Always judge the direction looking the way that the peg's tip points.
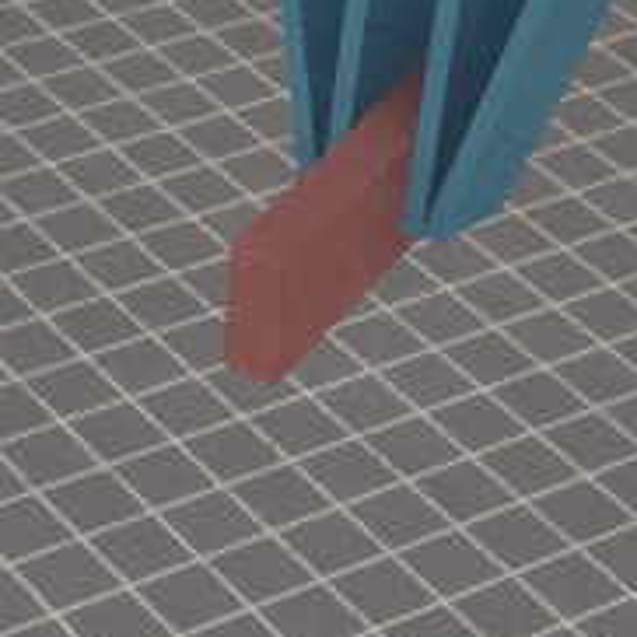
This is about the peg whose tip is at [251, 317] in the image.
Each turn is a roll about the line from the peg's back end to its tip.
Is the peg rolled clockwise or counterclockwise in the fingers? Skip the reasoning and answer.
Counterclockwise
